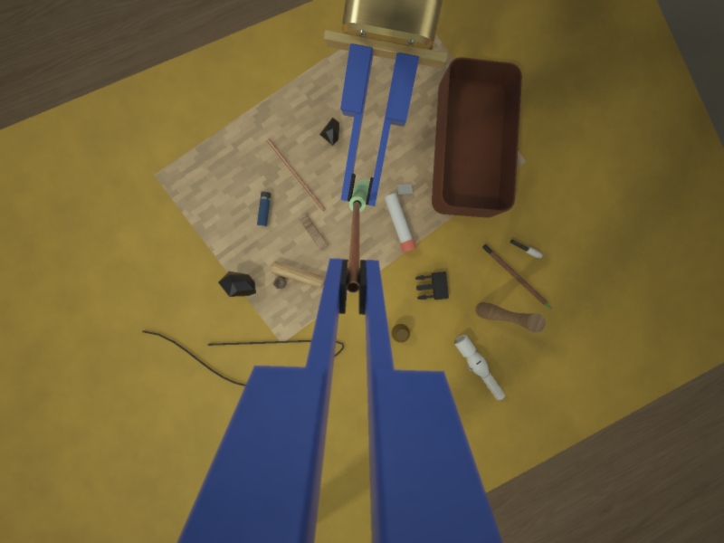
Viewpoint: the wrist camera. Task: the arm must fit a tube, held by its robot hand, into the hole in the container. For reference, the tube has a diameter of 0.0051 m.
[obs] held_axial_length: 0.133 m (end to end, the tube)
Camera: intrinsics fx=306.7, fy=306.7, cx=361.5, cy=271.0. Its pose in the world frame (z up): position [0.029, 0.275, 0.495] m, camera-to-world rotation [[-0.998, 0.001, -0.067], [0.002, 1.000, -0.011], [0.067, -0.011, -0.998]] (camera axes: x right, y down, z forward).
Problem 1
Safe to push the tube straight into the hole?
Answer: No. Tilt the tube's back end 5° to the left, pivoting on its tip. Move the tube 0.9 mm toward the bottom of the picture. Then slide it straight in.
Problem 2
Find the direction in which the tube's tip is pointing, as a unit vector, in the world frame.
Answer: [-0.05, -0.44, -0.89]
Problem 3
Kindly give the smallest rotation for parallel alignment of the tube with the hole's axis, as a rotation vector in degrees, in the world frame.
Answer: [0, 5, -2]
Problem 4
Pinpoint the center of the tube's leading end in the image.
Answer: (356, 205)
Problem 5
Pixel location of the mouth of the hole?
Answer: (357, 204)
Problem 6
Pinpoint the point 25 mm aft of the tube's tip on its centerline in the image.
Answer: (356, 213)
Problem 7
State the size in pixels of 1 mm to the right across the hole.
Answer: 1.3
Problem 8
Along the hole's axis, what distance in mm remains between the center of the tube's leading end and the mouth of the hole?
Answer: Can't tell exactly when looking along the axis: about 0 to 21 mm. A side view would settle it.
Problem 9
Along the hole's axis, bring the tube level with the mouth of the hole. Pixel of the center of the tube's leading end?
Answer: (357, 203)
